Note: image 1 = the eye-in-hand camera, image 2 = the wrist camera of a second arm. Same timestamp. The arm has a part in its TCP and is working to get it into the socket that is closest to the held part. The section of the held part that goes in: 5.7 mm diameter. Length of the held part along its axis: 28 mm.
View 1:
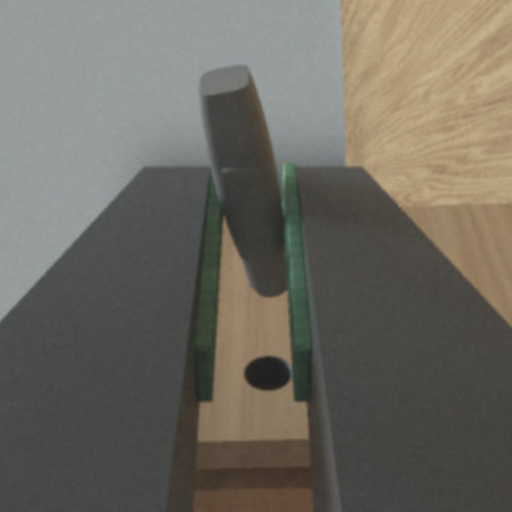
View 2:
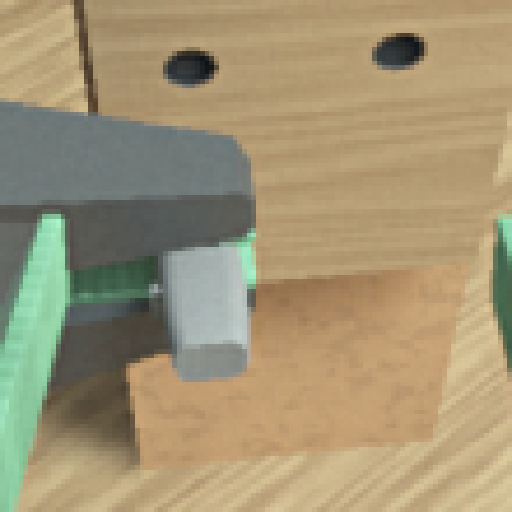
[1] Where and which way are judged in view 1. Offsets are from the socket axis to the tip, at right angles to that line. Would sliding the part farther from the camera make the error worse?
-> No
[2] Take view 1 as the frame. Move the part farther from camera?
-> Yes
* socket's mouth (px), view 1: (268, 372)
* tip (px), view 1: (272, 287)
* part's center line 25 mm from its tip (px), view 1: (230, 106)
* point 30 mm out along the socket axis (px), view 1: (261, 181)
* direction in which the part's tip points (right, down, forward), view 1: [0.20, 0.86, 0.47]
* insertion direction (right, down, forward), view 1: [0.03, 0.87, 0.49]
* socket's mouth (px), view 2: (190, 68)
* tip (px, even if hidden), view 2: (187, 175)
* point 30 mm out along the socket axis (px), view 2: (213, 271)
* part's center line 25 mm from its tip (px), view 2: (208, 338)
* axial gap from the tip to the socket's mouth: 16 mm
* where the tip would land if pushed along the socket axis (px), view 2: (176, 75)
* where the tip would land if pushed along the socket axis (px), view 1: (275, 381)
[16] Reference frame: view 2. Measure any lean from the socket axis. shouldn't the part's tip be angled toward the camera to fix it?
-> yes
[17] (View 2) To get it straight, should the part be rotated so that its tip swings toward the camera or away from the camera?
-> Toward the camera
